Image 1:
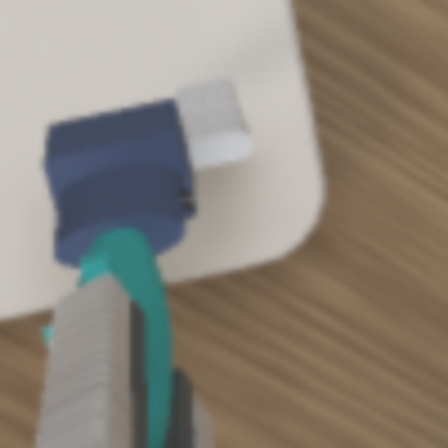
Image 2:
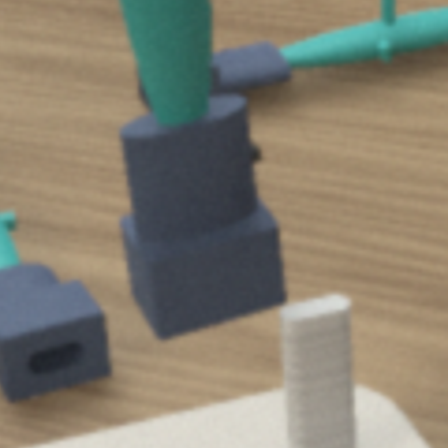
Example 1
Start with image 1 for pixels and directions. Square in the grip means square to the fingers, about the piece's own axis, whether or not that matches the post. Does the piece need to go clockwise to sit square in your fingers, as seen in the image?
No
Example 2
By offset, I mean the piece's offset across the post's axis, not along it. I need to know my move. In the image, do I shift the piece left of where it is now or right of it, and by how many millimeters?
Right of it, 10.7 mm
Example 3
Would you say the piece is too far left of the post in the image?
Yes
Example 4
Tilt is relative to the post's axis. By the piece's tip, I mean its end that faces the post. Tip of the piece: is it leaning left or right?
Right.
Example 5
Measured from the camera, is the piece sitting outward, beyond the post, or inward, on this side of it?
Inward
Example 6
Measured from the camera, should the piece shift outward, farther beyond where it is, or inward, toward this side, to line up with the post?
Outward
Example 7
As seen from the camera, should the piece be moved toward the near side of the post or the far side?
far
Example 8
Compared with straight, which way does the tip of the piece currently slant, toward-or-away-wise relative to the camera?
Toward the camera
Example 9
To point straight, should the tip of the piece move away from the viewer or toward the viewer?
away
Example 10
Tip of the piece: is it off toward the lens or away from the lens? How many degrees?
Toward the lens, 4°
